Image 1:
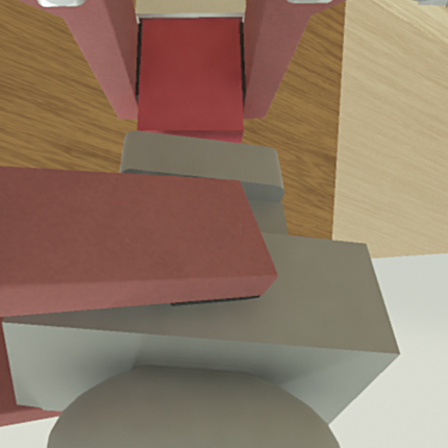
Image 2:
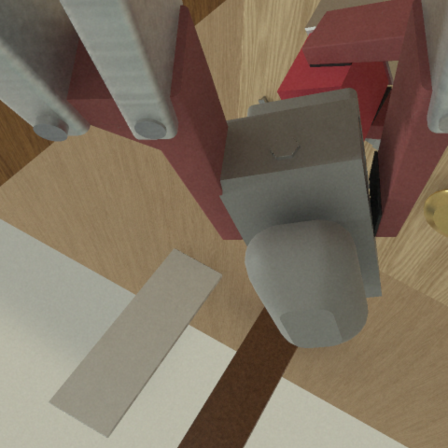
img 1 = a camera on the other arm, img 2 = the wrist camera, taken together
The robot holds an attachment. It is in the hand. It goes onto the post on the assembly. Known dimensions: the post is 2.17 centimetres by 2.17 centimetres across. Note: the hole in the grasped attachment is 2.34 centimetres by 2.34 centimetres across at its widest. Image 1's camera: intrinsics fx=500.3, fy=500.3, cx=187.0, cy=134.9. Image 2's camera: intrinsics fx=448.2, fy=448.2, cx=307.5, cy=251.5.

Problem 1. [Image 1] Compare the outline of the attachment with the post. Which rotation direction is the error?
Clockwise
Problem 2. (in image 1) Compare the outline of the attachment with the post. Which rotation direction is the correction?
Counterclockwise
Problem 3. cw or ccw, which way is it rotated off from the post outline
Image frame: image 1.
cw
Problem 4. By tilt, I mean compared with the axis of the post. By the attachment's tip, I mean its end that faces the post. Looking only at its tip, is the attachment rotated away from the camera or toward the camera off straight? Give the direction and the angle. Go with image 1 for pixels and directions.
Away from the camera, 22.6°
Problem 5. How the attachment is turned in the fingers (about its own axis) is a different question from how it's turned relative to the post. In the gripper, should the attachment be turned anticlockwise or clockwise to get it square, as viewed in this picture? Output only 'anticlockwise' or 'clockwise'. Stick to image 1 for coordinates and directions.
clockwise
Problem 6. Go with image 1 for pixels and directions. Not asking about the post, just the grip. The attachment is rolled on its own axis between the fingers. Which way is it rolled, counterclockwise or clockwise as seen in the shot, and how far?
Counterclockwise, 10.2°
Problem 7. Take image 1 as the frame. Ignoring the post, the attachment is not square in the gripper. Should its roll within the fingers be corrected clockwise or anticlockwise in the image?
Clockwise
